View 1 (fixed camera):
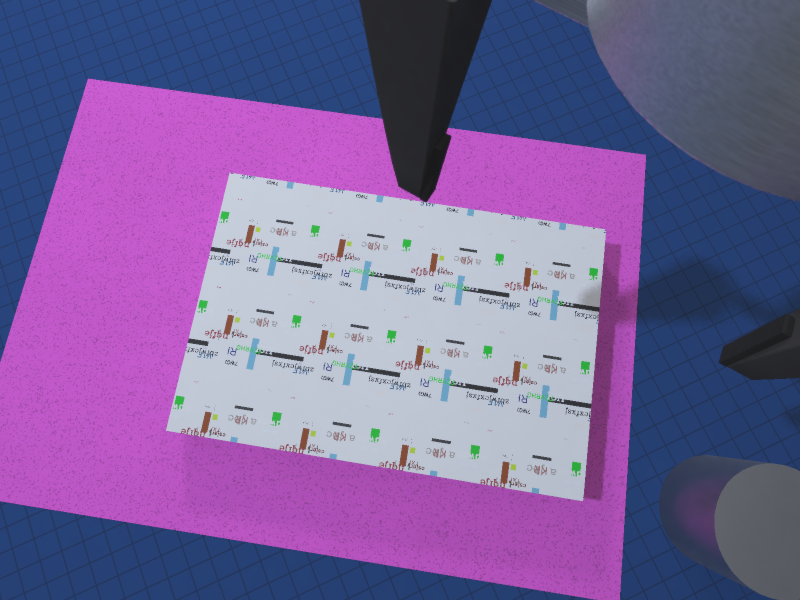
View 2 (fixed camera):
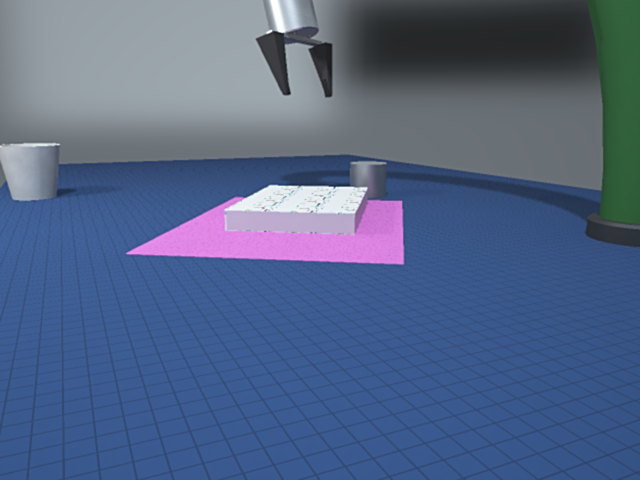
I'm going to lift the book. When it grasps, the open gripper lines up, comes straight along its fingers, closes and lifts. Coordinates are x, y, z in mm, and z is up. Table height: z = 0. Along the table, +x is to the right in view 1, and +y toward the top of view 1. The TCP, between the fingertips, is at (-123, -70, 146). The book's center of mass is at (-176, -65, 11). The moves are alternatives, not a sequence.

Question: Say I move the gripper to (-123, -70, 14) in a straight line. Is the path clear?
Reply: No.

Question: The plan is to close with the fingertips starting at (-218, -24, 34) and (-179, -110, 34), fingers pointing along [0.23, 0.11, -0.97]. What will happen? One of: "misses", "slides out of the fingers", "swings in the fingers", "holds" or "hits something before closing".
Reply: misses

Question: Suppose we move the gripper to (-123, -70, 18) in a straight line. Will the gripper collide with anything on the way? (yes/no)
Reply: yes

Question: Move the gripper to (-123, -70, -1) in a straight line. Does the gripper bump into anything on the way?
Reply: Yes.
